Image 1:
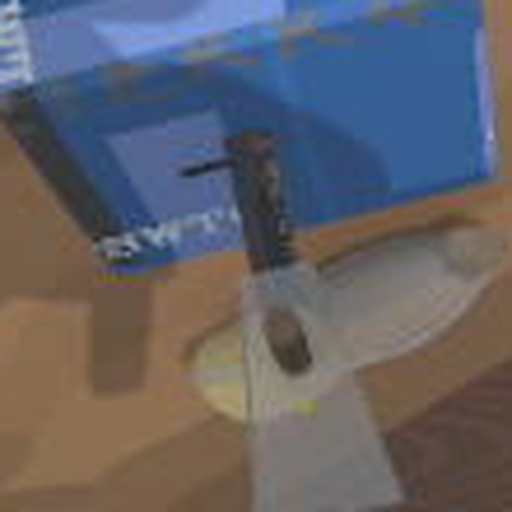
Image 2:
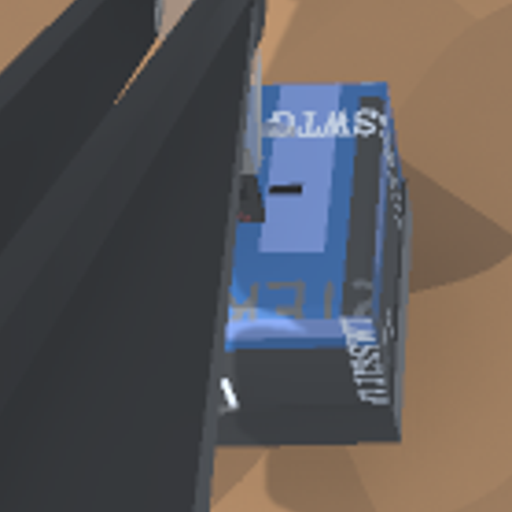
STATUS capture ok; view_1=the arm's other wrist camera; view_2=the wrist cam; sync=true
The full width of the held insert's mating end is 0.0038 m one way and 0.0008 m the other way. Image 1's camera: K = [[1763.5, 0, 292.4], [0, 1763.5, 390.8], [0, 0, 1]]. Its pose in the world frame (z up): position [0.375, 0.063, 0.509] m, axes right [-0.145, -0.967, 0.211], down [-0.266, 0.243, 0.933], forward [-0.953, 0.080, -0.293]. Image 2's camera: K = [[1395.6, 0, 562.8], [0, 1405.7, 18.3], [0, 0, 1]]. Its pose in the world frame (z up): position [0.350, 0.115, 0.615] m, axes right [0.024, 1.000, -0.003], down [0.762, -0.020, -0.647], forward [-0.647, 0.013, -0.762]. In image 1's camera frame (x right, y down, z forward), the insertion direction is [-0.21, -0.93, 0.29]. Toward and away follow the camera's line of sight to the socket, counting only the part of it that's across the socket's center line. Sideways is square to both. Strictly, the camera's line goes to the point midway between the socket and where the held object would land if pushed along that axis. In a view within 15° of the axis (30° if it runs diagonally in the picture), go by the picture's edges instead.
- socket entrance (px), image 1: [207, 168]
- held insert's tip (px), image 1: [244, 133]
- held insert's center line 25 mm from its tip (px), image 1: [310, 425]
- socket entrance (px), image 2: [285, 189]
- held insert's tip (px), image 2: [252, 219]
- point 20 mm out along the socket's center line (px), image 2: [262, 105]
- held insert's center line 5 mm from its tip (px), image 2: [246, 197]
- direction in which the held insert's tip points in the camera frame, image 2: [0.00, 0.71, 0.71]
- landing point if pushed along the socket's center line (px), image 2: [252, 220]
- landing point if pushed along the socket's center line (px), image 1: [244, 131]
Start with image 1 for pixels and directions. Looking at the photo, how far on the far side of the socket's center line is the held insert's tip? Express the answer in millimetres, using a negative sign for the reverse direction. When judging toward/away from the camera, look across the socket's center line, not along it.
-5.4
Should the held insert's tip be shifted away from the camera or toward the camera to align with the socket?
away
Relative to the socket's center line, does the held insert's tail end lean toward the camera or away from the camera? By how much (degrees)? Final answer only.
away, 5°
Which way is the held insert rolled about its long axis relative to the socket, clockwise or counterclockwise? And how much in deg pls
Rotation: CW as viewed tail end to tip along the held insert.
Hard to tell from this view: somewhere between 9° clockwise and 29° counterclockwise. A closer look or another angle would help.
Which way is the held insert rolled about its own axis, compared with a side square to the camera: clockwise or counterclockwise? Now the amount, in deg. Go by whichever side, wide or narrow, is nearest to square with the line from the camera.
Hard to tell from this view: probably between 17° clockwise and 29° counterclockwise. A closer look or another angle would help.
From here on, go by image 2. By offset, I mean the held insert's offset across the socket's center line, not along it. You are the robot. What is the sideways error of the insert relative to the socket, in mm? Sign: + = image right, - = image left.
-5.6 mm
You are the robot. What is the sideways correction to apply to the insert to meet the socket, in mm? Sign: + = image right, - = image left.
+5.6 mm
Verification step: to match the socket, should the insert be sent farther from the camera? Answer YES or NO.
YES
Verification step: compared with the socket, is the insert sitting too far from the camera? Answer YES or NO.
NO
